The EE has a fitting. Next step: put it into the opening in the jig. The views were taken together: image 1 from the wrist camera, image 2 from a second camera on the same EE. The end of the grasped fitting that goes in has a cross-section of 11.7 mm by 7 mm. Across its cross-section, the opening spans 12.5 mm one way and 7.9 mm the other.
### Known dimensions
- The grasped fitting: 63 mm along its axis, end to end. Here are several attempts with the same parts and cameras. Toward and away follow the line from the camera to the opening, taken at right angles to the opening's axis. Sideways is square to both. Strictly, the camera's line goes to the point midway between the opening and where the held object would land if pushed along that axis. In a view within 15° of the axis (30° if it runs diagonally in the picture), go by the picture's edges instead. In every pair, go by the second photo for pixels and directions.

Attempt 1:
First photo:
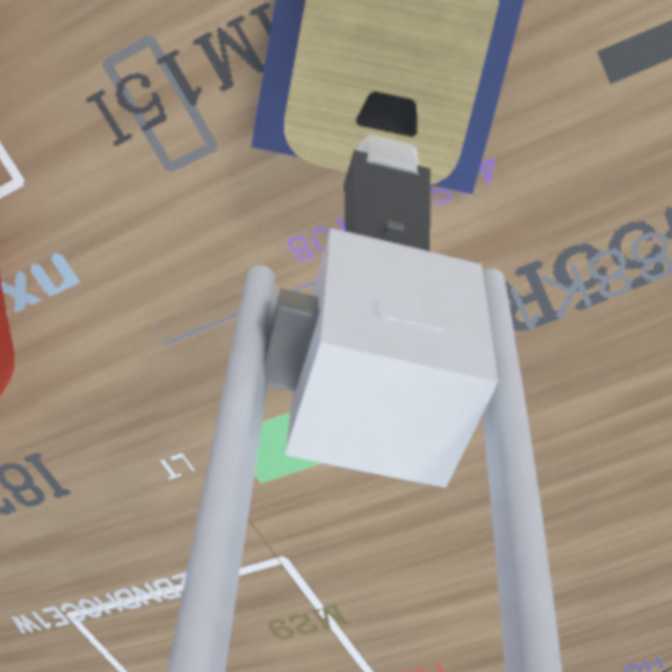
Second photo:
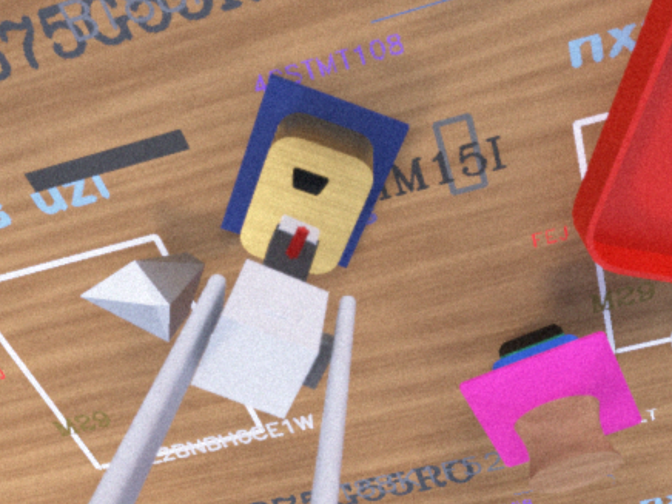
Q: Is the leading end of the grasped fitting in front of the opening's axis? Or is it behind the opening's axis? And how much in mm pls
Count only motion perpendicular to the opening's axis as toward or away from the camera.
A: 1.8 mm behind

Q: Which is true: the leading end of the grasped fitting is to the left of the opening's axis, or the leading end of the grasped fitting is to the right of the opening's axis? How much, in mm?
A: 0.2 mm left
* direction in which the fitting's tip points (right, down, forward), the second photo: [0.00, -0.35, 0.93]

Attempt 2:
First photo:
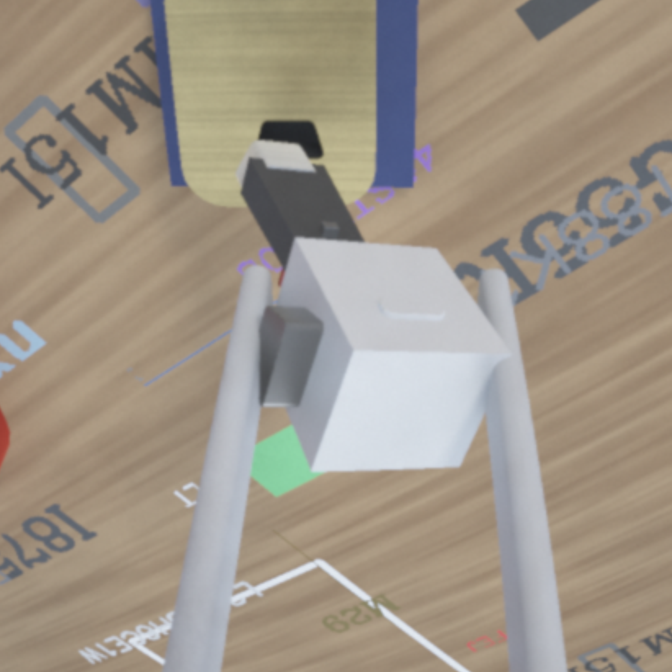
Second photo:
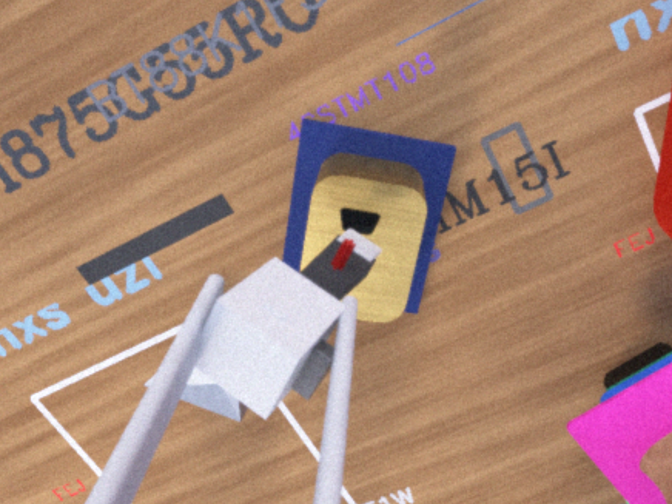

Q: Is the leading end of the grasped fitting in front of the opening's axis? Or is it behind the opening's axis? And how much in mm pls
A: 2.4 mm behind

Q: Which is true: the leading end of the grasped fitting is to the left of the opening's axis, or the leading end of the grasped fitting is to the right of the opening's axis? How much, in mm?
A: 1.5 mm right
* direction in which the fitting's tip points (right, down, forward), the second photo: [0.34, -0.26, 0.90]

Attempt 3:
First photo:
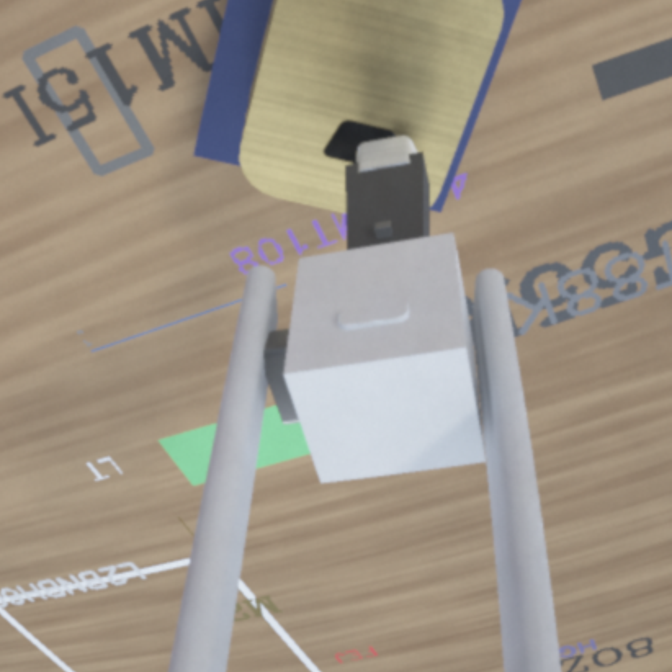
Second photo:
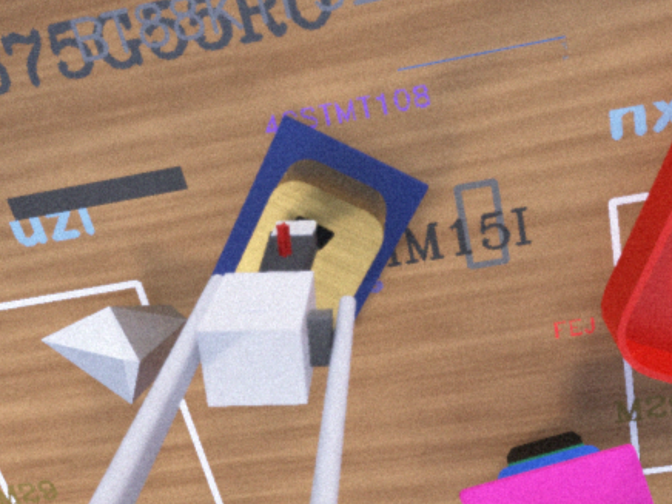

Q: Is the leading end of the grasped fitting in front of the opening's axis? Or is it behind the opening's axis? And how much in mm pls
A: 0.3 mm in front

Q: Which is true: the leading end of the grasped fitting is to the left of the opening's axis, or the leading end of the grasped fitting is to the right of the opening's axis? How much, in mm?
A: 4.1 mm left
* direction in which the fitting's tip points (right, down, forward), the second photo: [0.00, -0.35, 0.93]

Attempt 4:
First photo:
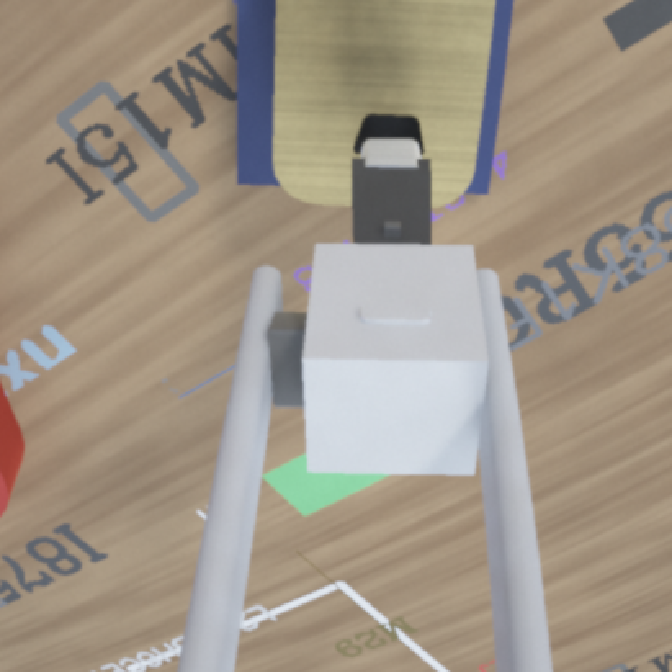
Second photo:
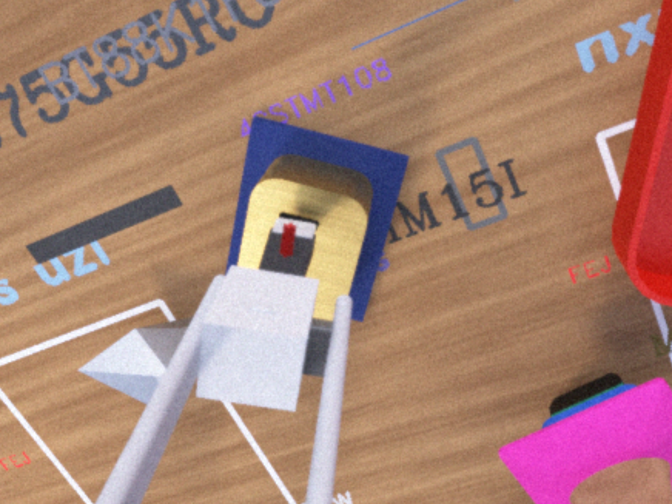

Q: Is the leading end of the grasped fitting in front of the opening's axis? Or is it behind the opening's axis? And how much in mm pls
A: 1.5 mm in front
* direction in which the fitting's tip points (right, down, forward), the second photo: [0.00, -0.35, 0.93]
